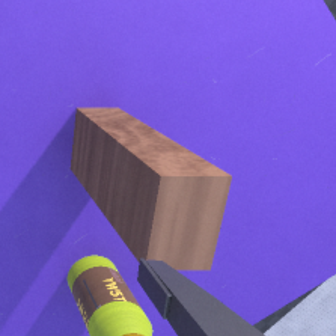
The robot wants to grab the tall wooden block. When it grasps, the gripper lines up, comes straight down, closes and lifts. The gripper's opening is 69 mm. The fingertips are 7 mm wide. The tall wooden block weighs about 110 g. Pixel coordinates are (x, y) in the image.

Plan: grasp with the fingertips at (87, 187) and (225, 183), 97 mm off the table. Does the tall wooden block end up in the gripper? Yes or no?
Yes
